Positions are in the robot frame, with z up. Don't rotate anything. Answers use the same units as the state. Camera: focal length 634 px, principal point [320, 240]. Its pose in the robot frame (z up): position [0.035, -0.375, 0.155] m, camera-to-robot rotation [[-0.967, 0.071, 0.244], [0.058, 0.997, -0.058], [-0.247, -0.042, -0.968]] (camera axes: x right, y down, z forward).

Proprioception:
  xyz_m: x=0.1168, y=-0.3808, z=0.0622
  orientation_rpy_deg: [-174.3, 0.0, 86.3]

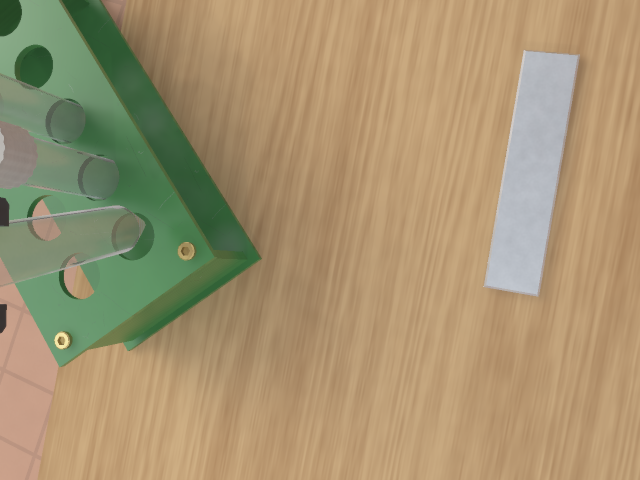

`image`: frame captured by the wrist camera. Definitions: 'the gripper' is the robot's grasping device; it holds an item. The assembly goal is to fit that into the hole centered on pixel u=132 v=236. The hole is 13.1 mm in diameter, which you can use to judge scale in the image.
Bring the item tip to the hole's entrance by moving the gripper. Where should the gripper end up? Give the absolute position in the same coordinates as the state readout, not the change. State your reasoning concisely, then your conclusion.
Now at x=0.1168, y=-0.3808, z=0.0622
Move by x=0.0077, y=0.0020, z=-0.0091
x: 0.1168 + 0.0077 = 0.1245
y: -0.3808 + 0.0020 = -0.3788
z: 0.0622 - 0.0091 = 0.0531
Answer: x=0.1245, y=-0.3788, z=0.0531

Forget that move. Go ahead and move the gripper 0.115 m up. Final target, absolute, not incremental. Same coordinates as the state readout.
x=0.1168, y=-0.3808, z=0.1772
